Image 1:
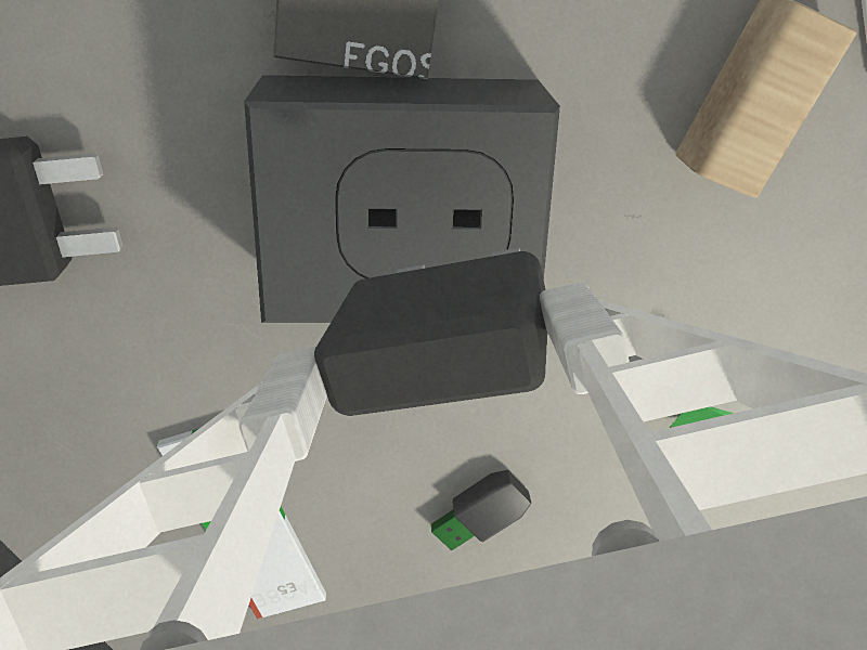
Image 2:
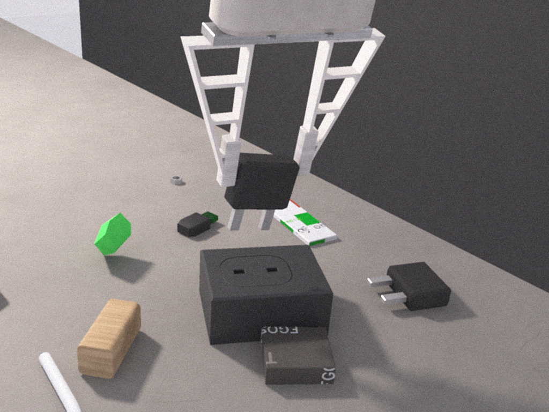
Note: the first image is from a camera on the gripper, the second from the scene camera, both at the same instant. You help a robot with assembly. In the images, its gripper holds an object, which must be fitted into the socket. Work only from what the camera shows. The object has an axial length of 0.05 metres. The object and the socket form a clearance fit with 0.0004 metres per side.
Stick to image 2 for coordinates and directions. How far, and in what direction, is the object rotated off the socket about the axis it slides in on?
15 degrees counterclockwise

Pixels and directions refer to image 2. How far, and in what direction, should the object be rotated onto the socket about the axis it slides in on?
15 degrees clockwise

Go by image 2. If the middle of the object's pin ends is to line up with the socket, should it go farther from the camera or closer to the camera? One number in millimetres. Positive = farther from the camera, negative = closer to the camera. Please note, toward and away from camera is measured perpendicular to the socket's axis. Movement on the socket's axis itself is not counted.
1.5

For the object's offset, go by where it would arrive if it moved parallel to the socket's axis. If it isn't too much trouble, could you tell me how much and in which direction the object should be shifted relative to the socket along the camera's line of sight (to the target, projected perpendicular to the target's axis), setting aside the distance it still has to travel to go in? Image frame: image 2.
1.5 mm away from the camera

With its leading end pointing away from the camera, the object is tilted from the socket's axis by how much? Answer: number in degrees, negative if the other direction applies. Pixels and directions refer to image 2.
-1
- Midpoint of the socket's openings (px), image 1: [424, 218]
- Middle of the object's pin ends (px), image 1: [459, 266]
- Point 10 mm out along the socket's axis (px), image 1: [426, 232]
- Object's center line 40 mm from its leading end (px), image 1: [433, 346]
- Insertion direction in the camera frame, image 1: [-0.05, -0.46, 0.89]
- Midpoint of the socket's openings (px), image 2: [256, 270]
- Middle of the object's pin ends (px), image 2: [248, 229]
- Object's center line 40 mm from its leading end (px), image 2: [264, 172]
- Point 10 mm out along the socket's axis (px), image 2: [256, 257]
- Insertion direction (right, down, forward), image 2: [-0.07, 0.89, 0.45]
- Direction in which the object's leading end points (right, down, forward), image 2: [-0.26, 0.87, 0.41]
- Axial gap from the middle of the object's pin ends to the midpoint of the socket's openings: 31.2 mm
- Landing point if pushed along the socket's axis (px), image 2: [245, 271]
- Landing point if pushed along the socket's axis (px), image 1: [450, 218]
